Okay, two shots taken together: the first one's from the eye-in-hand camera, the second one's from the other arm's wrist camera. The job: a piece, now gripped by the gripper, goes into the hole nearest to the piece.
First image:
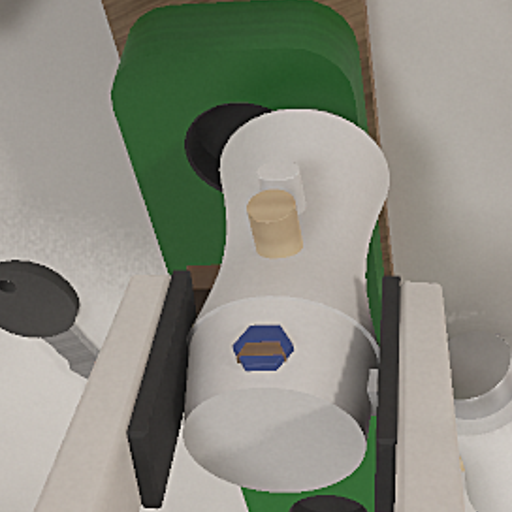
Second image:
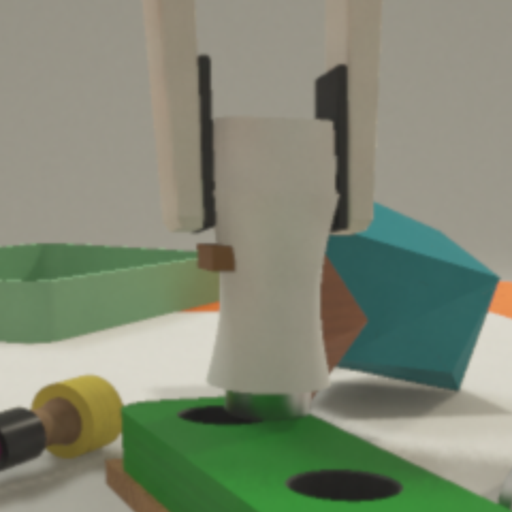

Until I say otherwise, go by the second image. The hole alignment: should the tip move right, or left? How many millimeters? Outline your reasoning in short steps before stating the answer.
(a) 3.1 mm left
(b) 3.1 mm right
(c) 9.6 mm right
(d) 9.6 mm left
Tip at [267, 411], hole at [223, 415]
Gap along the axis ≈ 0.1 mm
Pushed straight in, it lands at [267, 412]
Its miss has a component of 43.8 px right
Scale that way ≈ 4.56 px/mm
Offset = 43.8 / 4.56 = 9.6 mm
Answer: d

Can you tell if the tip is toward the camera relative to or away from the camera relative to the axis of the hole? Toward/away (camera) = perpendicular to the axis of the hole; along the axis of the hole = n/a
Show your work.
The second image: tip at [267, 411], hole at [223, 415]
The first image: tip at [307, 151], hole at [246, 152]
Let g be the gap along the axis, d the offset away from the second image's camera, and s the offset to the right in the second image
s ≈ 9.6 mm
In the second image it looks 0.8 mm out along the axis: 0.98 g + 0.21 d = 0.8
In the first image it looks -2.2 mm out along the axis: 0.65 g - 0.76 d + 0.06 s = -2.2
Solving: g = 0.0 mm, d = 3.7 mm
Answer: away
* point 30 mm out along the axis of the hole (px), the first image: [223, 284]
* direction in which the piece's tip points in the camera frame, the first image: [0.03, -0.77, 0.64]
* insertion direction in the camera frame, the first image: [0.03, -0.77, 0.64]
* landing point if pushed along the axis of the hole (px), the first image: [308, 150]

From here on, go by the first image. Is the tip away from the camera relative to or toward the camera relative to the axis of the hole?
toward

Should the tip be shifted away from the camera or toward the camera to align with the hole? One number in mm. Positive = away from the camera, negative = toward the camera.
+2.5
